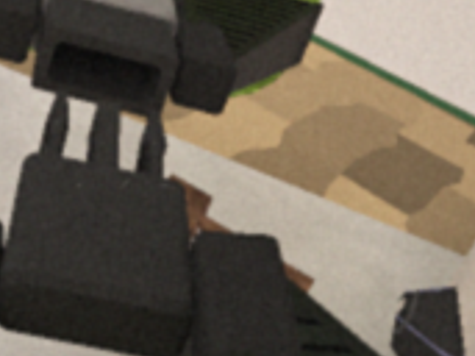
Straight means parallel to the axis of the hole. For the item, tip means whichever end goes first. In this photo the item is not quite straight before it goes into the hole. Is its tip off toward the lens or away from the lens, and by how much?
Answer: Toward the lens, 6.5°
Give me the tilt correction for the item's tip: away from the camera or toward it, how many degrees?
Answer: Away from the camera, 6.5°
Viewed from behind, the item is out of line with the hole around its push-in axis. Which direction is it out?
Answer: Counterclockwise
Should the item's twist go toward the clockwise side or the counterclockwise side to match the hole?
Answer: clockwise
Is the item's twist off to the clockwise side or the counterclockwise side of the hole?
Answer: counterclockwise
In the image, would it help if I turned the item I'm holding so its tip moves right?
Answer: No
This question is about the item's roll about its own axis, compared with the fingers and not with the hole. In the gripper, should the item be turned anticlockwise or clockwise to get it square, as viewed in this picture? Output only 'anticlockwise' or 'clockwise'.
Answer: anticlockwise
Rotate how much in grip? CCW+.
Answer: +10.3°
